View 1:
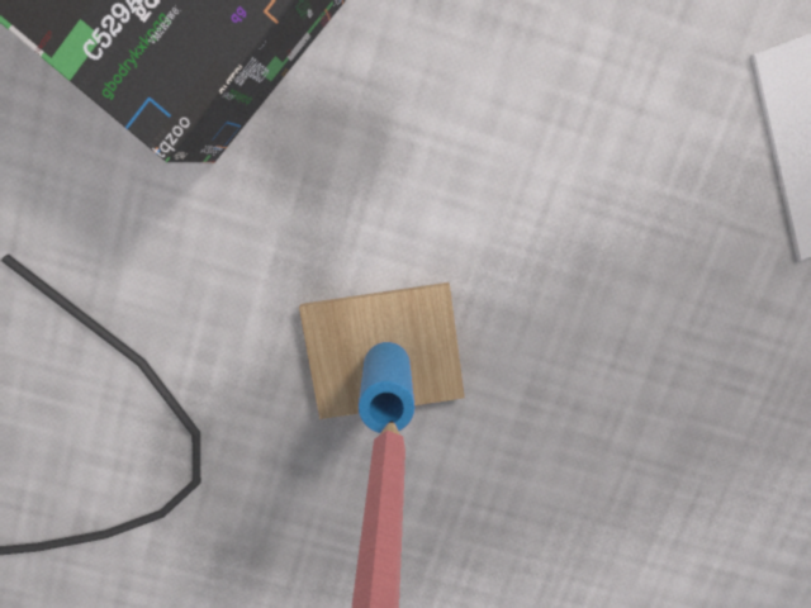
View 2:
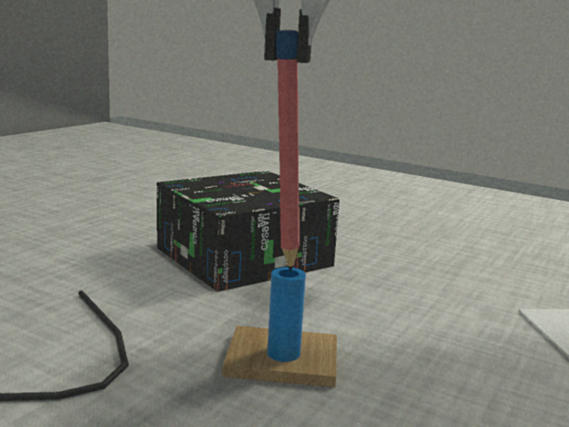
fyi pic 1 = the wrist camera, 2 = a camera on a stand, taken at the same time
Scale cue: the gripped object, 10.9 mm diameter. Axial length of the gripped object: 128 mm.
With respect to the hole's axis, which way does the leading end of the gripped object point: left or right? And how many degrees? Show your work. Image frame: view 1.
Leading end at [391, 421]
50 mm back along its center line: [383, 514]
If it were straight, that would be at [392, 496]
The difference has a component of 8.9 px left
At about 3.77 px/mm, that's 8.9 / 3.77 = 2.4 mm
Its rear end leans asin(2.4 / 50) = 3° that way, so its leading end points right
Answer: Right, 3 degrees

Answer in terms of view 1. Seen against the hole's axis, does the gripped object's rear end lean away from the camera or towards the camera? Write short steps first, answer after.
Leading end at [391, 421]
50 mm back along its center line: [383, 514]
If it were straight, that would be at [392, 496]
The difference has a component of 18.3 px away from the camera
At about 3.43 px/mm, that's 18.3 / 3.43 = 5.3 mm
Its rear end leans asin(5.3 / 50) = 6° that way, so its leading end points towards the camera
Answer: Away

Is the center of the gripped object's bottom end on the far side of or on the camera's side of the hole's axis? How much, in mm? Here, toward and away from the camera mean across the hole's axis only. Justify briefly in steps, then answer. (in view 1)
View 1: leading end at [391, 421], hole at [386, 408]
View 2: leading end at [290, 271], hole at [288, 273]
Let g be the gap along the axis, d the offset away from view 1's camera, and s the offset to the right in view 1
s ≈ 1.7 mm
In view 1 it looks 4.5 mm out along the axis: 0.37 g + 0.93 d - 0.01 s = 4.5
In view 2 it looks 1.4 mm out along the axis: 0.93 g - 0.37 d - 0.08 s = 1.4
Solving: g = 3.1 mm, d = 3.6 mm
Answer: Far side, 3.6 mm
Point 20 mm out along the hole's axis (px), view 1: [386, 432]
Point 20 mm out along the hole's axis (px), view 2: [290, 239]
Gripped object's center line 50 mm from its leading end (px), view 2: [289, 185]
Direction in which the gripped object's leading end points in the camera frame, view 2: [0.02, 0.93, 0.38]
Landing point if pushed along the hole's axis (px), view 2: [290, 276]
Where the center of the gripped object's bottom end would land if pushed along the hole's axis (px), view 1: [391, 418]
